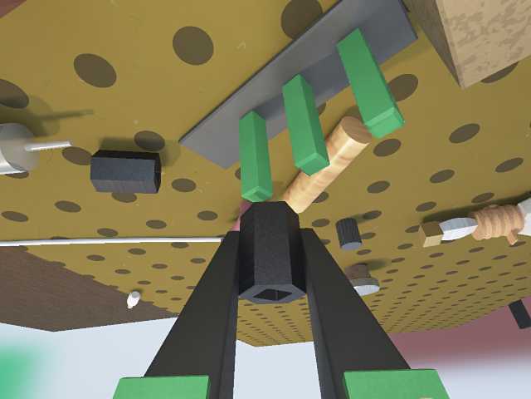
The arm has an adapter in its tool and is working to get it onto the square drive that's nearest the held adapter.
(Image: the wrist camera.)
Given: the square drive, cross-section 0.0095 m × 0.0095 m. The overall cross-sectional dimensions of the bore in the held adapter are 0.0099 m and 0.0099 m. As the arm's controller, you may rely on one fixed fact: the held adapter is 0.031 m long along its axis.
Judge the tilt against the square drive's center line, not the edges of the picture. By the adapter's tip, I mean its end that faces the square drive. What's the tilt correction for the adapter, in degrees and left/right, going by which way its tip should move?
3° left
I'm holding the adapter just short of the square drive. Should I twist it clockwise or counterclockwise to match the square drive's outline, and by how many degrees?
Clockwise, 18 degrees.
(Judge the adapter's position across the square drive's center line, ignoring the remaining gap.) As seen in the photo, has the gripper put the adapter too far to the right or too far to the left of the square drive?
It has put it too far to the right.
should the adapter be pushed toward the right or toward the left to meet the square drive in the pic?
toward the left
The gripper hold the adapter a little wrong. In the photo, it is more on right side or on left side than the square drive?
Right side
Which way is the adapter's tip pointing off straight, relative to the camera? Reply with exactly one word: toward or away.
away
